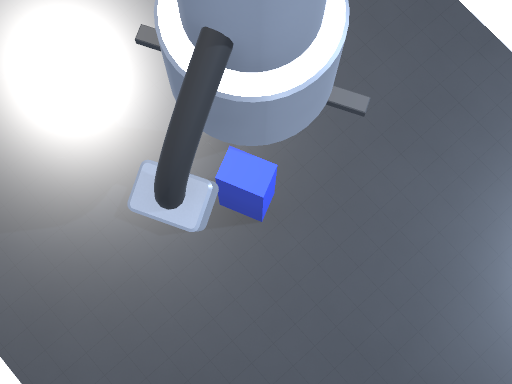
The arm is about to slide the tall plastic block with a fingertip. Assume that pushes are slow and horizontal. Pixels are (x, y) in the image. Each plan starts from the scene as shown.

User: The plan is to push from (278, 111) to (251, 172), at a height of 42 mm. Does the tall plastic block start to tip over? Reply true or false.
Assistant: true

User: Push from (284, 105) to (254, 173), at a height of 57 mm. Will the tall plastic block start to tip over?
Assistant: Yes.
